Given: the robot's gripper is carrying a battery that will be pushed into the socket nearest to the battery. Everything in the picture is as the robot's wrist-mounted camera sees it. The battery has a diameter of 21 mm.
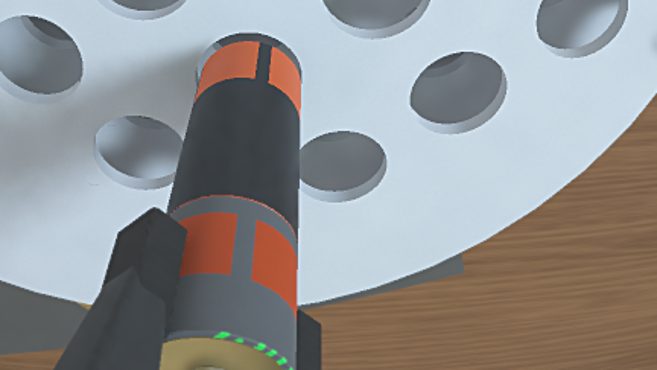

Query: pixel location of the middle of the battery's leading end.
(250, 84)
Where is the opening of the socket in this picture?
(248, 78)
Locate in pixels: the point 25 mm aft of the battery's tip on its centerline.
(240, 161)
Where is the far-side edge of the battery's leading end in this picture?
(249, 125)
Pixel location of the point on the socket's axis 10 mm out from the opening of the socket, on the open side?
(248, 107)
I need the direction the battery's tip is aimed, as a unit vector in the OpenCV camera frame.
[0.01, -0.52, 0.85]
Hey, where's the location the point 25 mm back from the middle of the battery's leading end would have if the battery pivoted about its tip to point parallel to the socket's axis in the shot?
(249, 165)
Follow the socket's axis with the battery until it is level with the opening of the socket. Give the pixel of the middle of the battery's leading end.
(250, 77)
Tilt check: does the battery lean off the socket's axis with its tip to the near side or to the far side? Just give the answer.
far side
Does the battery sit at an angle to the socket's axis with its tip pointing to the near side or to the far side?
far side
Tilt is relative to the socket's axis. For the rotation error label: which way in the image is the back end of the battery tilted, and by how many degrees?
Left, 4°
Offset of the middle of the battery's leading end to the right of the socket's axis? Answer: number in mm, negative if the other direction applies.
0.4
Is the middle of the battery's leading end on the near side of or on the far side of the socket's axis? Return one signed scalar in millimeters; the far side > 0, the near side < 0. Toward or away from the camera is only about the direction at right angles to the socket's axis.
-0.4
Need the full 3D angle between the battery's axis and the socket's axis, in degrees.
4
